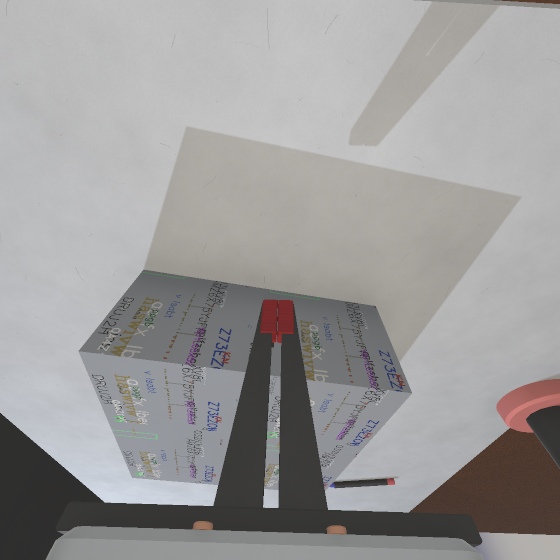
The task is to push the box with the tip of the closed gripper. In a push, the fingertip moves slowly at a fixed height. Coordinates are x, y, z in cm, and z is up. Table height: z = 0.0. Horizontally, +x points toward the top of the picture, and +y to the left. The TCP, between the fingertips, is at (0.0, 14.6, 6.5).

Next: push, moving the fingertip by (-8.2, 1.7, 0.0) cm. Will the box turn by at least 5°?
No

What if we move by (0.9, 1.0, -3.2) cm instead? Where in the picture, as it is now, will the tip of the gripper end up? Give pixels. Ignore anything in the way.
(263, 263)

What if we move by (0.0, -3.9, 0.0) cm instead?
(343, 305)

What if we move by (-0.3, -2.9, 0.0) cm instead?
(326, 309)

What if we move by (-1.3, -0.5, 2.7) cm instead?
(285, 356)

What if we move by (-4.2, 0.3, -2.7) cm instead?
(275, 322)

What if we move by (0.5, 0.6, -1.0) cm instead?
(269, 288)

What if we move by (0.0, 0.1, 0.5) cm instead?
(275, 310)

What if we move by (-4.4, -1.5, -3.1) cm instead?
(297, 320)
